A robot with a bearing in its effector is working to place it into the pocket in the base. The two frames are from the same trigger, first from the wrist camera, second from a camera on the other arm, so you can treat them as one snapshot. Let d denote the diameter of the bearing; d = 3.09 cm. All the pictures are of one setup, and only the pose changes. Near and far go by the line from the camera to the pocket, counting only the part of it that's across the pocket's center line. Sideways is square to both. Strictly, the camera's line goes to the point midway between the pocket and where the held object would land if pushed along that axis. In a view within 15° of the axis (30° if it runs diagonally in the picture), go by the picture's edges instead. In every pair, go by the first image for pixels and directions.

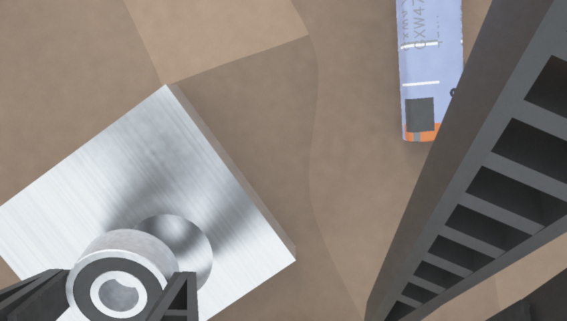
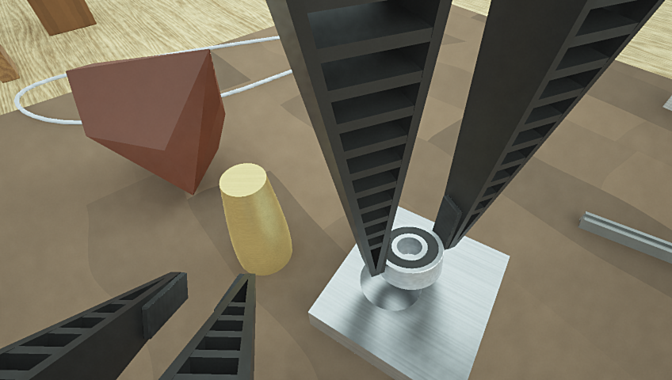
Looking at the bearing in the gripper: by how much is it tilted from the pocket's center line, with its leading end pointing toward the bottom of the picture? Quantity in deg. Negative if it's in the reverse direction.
-12
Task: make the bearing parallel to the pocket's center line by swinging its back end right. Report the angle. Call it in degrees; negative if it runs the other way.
-2
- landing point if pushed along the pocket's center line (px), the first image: [143, 257]
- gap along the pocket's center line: 0.0124 m

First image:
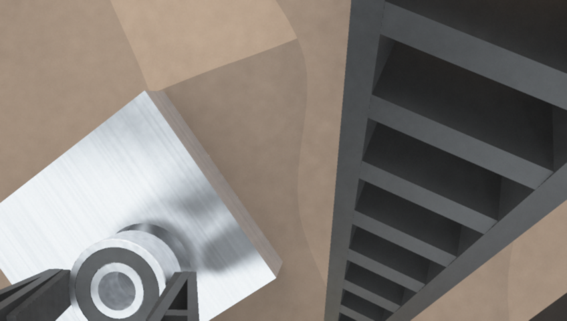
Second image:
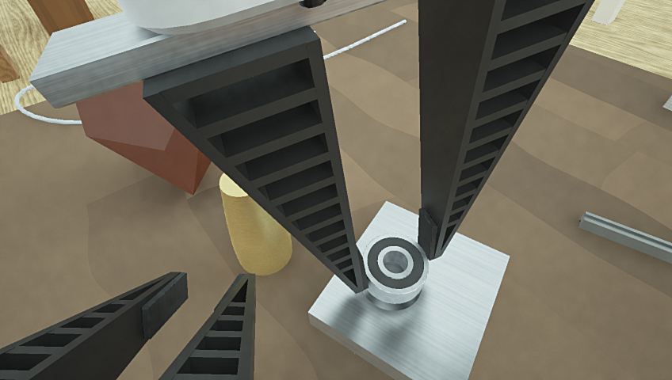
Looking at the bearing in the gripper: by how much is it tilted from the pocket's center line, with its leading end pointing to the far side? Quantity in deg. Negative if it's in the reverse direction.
+3
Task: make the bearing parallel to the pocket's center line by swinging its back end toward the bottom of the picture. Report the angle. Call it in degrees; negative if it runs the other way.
+2
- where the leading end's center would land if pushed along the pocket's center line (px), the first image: [146, 268]
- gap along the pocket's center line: 0.0081 m

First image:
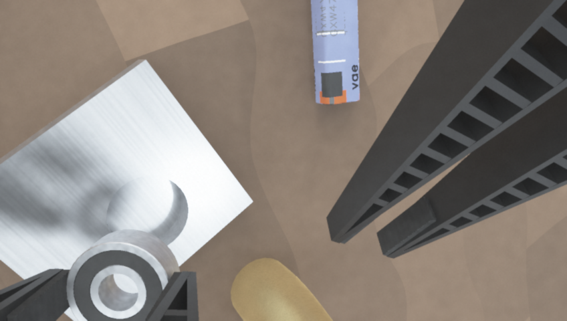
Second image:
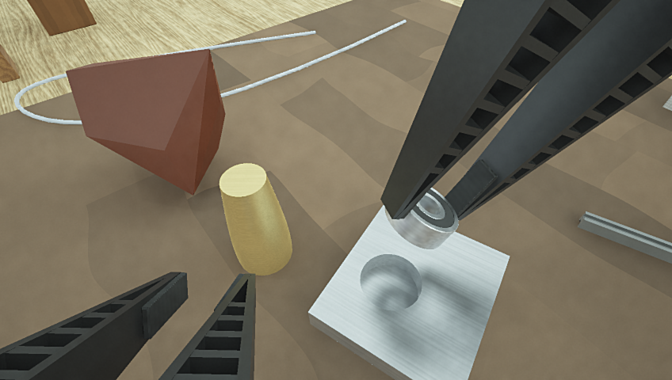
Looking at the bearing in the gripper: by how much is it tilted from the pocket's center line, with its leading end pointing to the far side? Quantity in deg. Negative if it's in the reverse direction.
+14
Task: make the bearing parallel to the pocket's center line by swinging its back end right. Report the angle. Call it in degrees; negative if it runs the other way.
+24
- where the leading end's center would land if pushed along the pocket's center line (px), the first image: [117, 238]
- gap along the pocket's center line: 0.0337 m

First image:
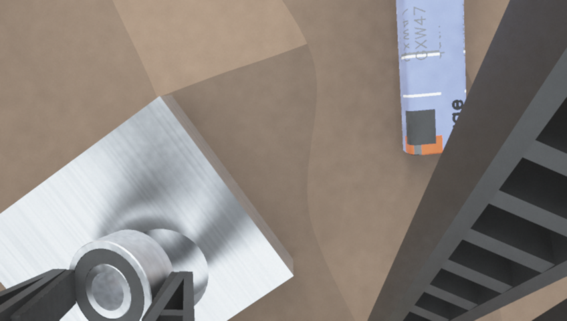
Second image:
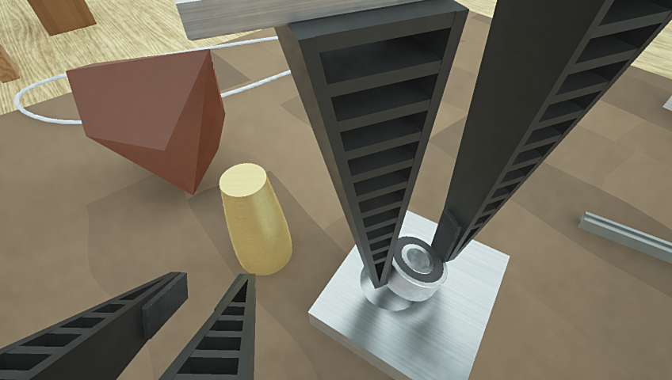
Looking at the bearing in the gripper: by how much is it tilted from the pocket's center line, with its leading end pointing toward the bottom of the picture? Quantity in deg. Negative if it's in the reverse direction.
+1
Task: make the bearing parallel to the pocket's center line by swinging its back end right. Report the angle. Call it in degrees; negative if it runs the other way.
+20
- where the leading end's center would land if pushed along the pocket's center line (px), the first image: [142, 266]
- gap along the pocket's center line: 0.0082 m

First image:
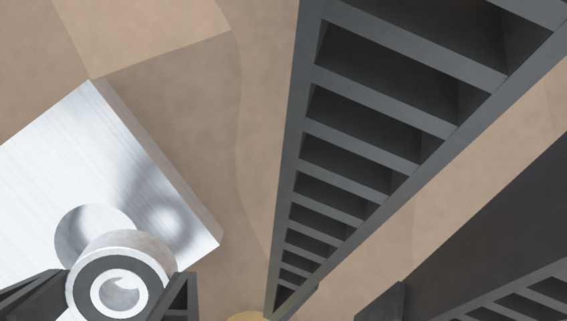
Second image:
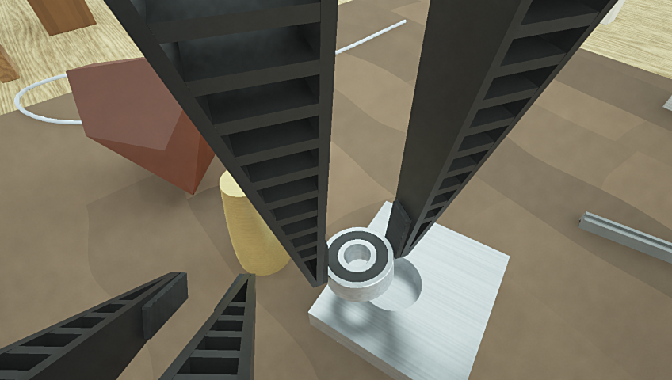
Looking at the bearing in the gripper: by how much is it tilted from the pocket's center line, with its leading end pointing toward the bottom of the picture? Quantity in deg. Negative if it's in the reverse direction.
-6
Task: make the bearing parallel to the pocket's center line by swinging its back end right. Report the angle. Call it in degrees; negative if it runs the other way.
-4
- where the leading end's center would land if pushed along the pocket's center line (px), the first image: [148, 246]
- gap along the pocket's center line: 0.0218 m

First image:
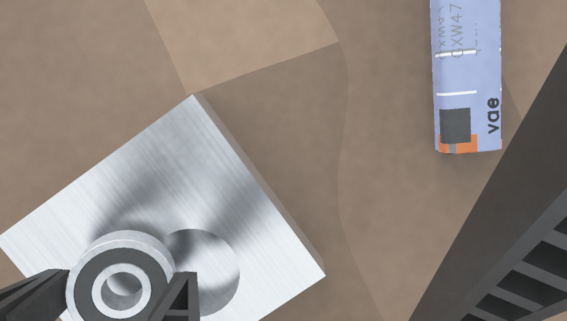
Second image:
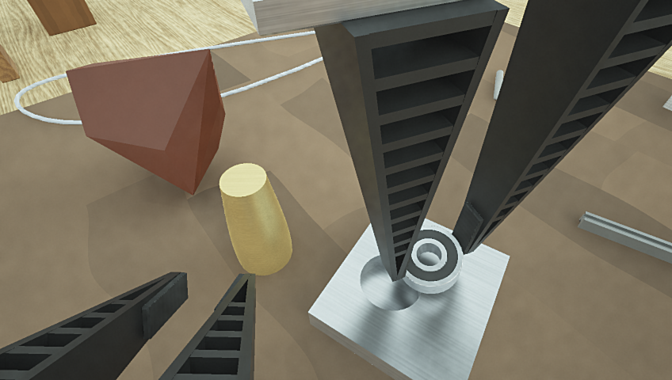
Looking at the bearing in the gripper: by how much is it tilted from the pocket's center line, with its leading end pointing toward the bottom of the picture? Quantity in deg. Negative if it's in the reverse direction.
+4
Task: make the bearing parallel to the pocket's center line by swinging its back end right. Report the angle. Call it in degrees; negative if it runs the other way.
-14
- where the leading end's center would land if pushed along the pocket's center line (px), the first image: [133, 269]
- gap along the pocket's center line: 0.0067 m
